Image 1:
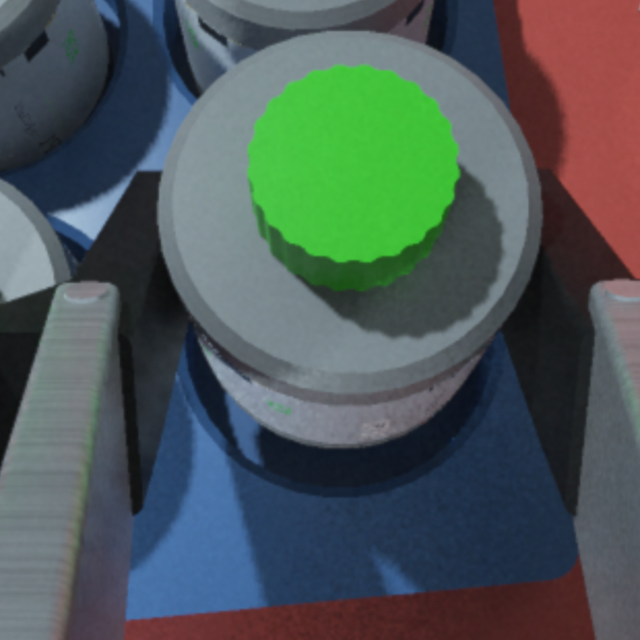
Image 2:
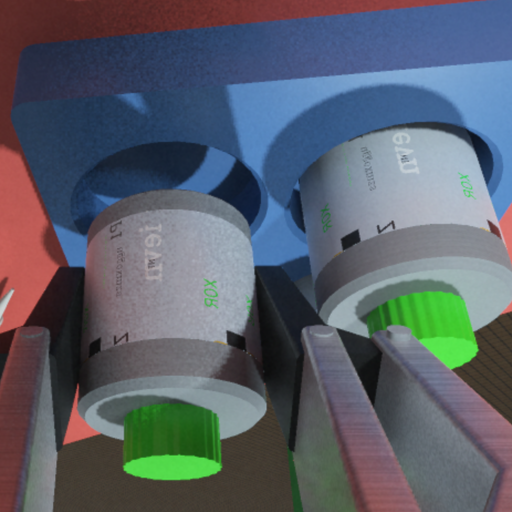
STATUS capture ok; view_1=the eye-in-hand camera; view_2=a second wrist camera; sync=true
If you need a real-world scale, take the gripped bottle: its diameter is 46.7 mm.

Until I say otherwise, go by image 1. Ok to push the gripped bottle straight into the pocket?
Yes. It's lined up and straight, so guide it straight in.
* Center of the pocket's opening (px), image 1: [338, 328]
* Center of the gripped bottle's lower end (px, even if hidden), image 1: [339, 309]
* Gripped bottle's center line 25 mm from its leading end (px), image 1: [343, 267]
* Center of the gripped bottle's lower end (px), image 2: [168, 237]
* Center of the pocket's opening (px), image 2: [168, 212]
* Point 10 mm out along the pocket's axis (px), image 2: [168, 240]
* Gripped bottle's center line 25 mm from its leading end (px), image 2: [169, 313]
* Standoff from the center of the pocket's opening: 8 mm
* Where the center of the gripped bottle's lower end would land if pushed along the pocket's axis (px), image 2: [168, 215]
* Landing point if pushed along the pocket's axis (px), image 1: [339, 319]
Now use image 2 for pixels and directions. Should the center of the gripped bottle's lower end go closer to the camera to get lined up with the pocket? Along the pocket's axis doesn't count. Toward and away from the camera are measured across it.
Yes
